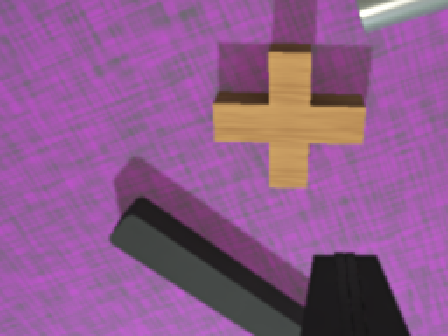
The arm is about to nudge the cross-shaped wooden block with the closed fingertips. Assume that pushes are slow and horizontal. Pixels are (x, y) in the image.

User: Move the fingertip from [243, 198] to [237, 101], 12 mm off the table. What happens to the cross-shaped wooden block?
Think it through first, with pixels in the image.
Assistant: In the image, it goes mostly up.
The center of mass is at [289, 117].
The push's line passes left of the center of mass.
Pushing up, left of the center of mass, turns it clockwise.
Answer: It slides, and turns clockwise by about 35° (seen from above).
